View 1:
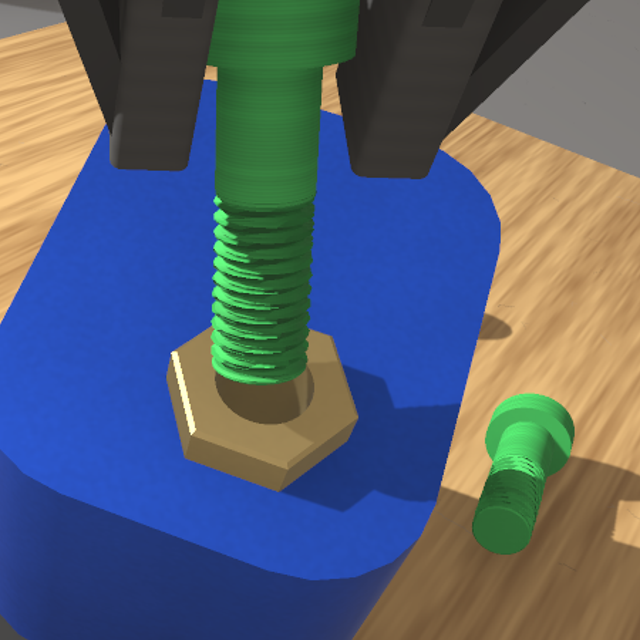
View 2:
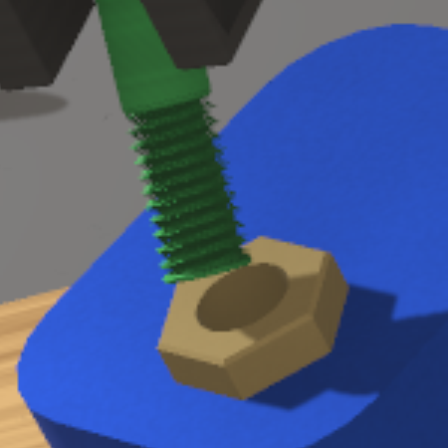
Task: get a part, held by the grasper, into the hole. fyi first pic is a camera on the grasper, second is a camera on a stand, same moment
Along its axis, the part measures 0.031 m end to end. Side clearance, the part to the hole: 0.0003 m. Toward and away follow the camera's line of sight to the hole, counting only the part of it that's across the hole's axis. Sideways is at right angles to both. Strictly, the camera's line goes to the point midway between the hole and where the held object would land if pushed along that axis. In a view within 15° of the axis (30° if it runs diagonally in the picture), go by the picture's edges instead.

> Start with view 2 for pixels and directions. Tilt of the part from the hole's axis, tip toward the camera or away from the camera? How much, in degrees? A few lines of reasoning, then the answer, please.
If it were straight, the part would be seen about 57° from end-on
It's seen about 85° from end-on
Its rear end leans 85 - 57 = 28° away from the camera, so its tip points toward the camera
Answer: 28° toward
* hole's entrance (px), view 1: (264, 381)
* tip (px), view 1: (258, 365)
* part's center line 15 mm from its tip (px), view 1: (265, 190)
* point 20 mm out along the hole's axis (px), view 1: (315, 231)
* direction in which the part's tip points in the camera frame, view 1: [0.04, 0.90, 0.44]
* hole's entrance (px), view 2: (242, 297)
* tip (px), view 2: (208, 272)
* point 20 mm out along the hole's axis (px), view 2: (146, 119)
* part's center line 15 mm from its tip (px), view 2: (166, 99)
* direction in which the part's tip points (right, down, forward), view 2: [0.24, 0.97, 0.05]
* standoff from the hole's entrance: 3.7 mm
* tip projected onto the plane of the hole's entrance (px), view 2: (226, 305)
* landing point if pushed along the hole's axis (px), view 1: (250, 390)

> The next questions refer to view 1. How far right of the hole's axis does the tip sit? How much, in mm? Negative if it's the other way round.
-0.9

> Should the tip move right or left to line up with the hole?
right

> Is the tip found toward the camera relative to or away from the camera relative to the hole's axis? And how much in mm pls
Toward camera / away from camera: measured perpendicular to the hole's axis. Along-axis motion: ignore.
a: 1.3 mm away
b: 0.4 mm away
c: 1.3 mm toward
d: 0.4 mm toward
c

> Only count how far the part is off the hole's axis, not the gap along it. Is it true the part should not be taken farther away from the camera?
No
